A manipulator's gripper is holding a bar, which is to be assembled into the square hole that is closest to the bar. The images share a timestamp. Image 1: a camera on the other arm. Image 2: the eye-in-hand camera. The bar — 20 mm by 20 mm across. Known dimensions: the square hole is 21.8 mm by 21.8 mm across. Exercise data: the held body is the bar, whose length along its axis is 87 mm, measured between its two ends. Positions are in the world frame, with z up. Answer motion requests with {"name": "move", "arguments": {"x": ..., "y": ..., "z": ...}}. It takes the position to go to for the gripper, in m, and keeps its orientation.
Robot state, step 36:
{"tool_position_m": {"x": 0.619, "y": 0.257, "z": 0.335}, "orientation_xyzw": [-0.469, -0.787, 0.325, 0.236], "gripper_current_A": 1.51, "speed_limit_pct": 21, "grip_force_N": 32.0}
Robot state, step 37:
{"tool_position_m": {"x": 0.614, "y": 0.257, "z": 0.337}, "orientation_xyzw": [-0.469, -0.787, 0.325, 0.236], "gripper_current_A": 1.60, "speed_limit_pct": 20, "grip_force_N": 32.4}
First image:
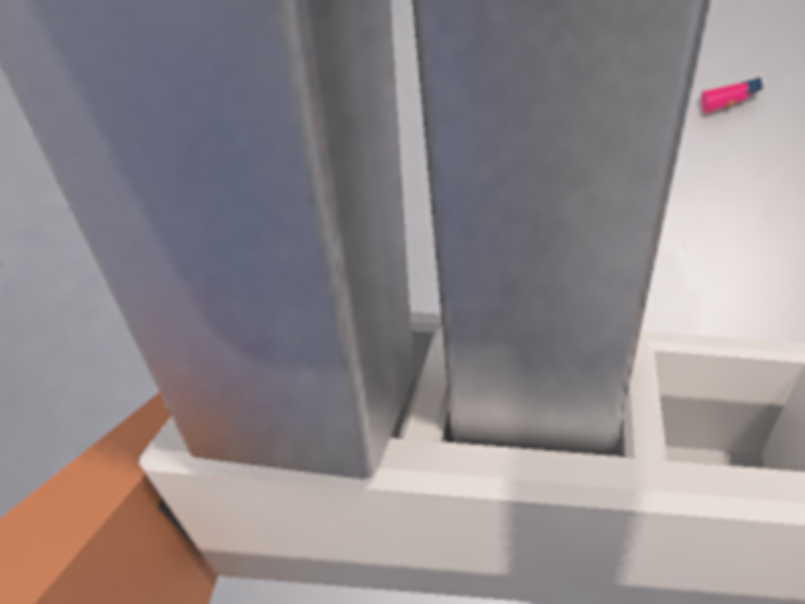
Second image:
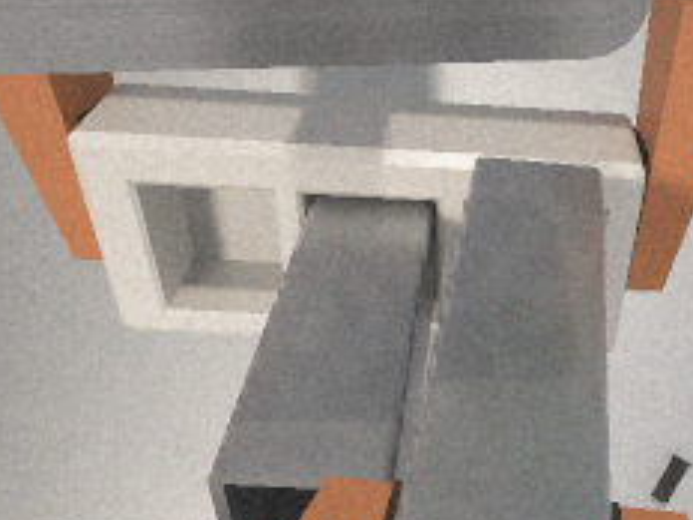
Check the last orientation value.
[-0.469, -0.787, 0.325, 0.236]
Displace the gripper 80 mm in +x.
{"name": "move", "arguments": {"x": 0.694, "y": 0.257, "z": 0.337}}
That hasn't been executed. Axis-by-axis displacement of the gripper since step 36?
{"x": -0.005, "y": 0.000, "z": 0.002}
